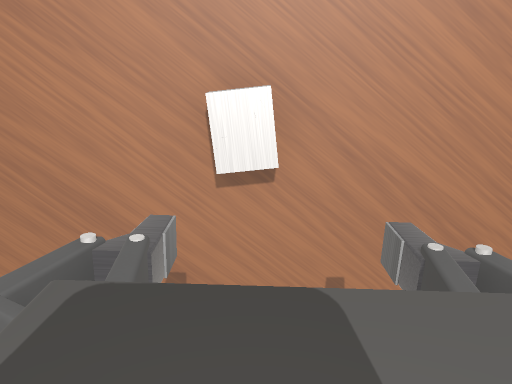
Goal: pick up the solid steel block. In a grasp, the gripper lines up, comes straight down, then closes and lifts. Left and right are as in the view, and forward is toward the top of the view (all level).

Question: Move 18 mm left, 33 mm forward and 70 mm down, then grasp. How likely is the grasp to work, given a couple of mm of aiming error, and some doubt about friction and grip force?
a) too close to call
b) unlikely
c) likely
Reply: a

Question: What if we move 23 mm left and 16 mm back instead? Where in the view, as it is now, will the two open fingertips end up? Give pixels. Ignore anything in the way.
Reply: (121, 273) and (321, 279)
